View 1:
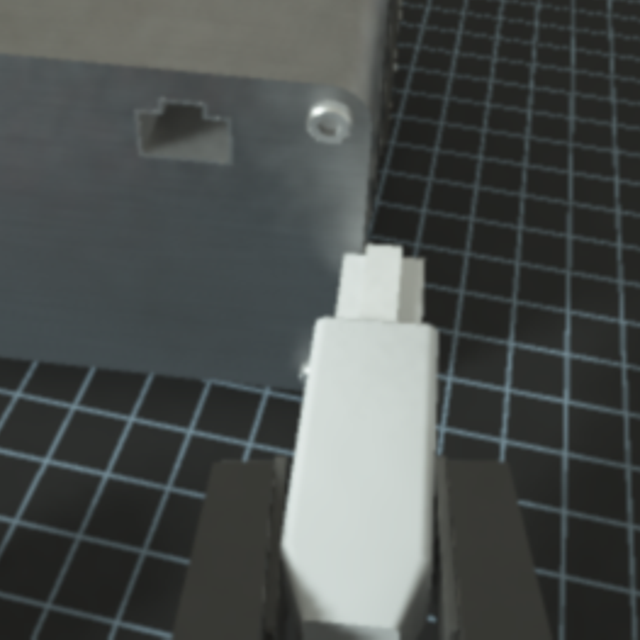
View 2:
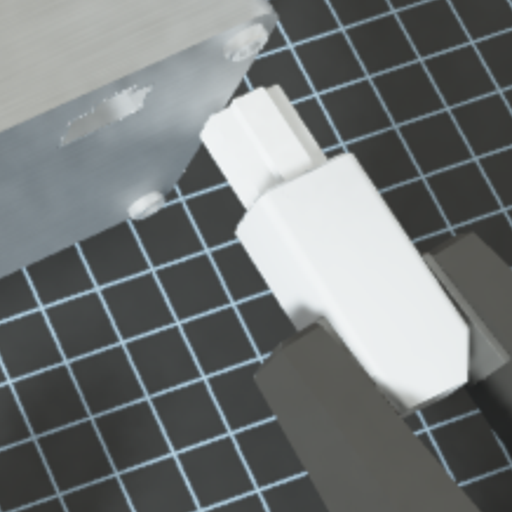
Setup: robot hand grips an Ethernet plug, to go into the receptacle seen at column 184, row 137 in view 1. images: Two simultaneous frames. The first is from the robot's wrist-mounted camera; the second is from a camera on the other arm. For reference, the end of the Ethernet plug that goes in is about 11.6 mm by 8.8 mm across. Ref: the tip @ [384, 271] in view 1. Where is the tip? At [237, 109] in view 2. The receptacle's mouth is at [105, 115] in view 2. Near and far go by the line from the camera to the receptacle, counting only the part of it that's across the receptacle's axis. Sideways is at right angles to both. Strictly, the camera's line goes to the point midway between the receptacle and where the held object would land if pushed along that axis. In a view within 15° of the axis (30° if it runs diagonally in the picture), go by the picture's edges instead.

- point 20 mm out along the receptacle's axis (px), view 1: [144, 243]
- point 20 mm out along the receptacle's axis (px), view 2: [180, 237]
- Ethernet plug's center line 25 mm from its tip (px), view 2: [326, 246]
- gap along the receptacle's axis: 0.01 cm
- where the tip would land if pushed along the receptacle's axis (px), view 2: [237, 108]
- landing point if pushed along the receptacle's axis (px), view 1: [384, 270]
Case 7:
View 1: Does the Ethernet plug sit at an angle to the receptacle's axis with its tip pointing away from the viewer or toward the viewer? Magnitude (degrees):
0°
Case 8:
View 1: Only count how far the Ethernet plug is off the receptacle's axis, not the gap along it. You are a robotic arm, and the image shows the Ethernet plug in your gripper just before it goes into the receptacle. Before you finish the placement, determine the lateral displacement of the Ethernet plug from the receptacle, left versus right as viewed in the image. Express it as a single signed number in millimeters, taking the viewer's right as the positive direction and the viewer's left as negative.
+31.7 mm
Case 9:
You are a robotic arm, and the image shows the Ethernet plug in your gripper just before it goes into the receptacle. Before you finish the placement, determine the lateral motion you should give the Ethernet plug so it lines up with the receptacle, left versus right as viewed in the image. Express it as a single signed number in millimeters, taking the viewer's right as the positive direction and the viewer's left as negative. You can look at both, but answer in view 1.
-31.7 mm
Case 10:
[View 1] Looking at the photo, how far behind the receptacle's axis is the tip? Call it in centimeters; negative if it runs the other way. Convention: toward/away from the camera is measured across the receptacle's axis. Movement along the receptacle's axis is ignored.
1.75
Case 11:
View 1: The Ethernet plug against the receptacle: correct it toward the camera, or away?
toward the camera
